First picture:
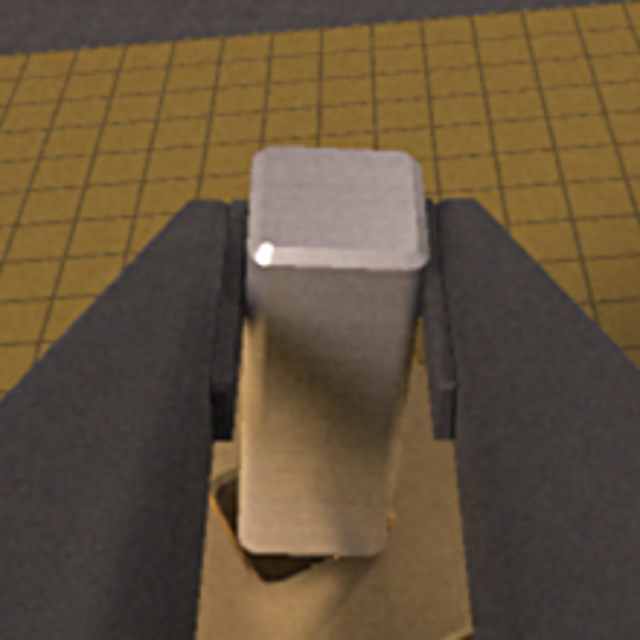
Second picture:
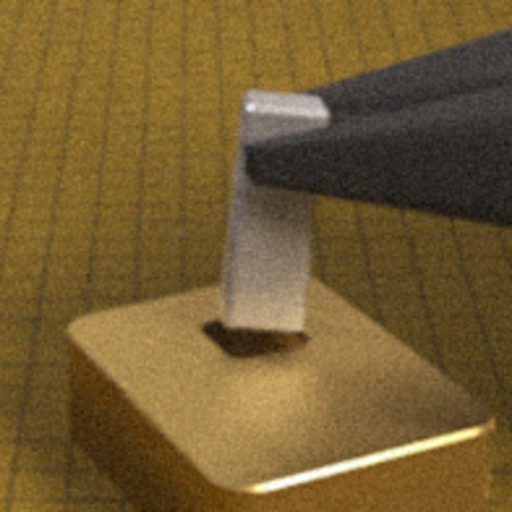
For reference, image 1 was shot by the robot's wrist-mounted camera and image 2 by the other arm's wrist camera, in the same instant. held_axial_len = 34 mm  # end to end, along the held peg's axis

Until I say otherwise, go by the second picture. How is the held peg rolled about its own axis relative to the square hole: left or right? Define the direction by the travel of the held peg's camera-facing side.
Left
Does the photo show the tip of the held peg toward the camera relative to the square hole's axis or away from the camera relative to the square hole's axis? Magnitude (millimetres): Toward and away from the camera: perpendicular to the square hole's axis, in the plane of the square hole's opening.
Away, 1.3 mm
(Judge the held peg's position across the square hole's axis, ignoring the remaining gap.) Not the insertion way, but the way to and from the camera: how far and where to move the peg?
1.3 mm closer to the camera
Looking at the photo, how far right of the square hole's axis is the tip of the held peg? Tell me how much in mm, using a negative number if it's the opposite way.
0.8
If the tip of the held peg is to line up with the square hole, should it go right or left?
Left
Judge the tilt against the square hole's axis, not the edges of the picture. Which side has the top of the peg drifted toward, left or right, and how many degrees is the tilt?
Right, 6°
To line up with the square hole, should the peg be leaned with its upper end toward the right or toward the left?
Its upper end should be leaned toward the left.
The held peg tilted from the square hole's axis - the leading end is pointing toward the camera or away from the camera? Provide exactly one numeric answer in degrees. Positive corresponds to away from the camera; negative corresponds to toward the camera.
-10
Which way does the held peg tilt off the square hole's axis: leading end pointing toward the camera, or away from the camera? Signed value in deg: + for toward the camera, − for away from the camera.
10
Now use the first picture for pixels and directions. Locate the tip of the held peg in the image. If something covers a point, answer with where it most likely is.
[312, 498]
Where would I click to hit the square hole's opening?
[299, 503]
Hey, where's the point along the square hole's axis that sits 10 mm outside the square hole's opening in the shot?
[285, 419]
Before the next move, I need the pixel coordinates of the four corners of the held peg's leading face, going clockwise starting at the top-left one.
[253, 446], [371, 450], [375, 553], [248, 549]
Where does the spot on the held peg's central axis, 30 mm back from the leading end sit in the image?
[334, 239]
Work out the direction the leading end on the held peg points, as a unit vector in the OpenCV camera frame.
[-0.06, 0.77, 0.64]
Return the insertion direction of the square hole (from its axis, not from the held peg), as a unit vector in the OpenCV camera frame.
[0.10, 0.83, 0.55]
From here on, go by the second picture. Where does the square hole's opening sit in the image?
[253, 333]
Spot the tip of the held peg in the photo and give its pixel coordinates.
[259, 321]
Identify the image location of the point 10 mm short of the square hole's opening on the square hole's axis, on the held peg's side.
[254, 273]
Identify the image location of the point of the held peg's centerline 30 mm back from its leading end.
[282, 126]
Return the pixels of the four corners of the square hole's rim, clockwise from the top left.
[198, 325], [269, 309], [310, 342], [236, 359]
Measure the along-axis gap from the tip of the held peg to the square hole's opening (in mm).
1.5 mm
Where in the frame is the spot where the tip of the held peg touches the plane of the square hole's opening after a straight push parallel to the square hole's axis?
[259, 329]
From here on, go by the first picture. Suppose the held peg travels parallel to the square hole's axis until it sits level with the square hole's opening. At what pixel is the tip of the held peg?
[314, 510]
